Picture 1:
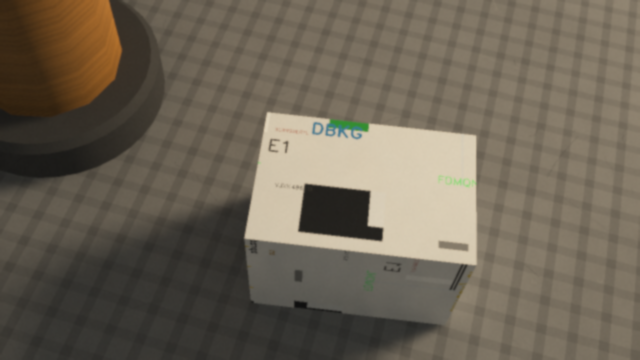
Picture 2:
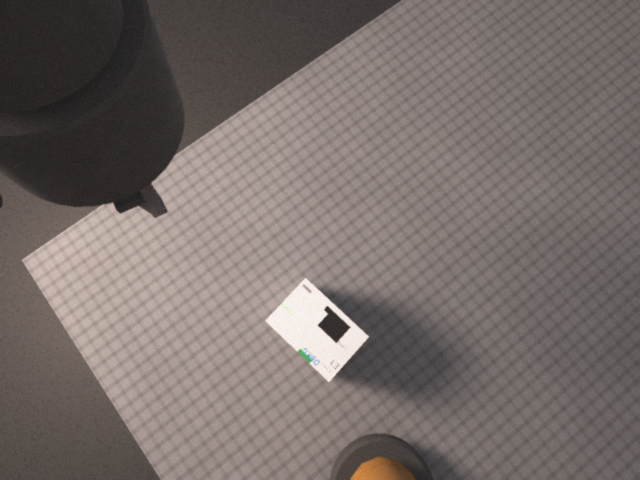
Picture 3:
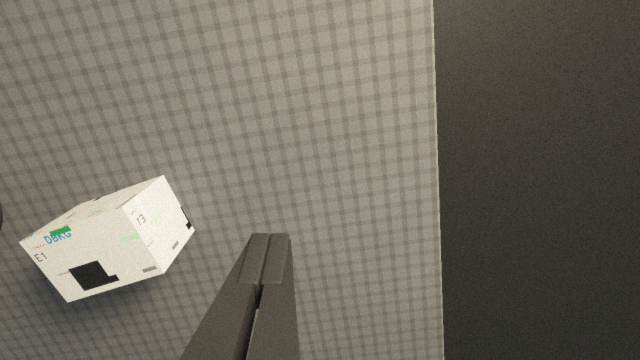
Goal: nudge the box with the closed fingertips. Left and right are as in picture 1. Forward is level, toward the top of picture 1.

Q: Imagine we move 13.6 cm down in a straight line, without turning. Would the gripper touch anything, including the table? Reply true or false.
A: true
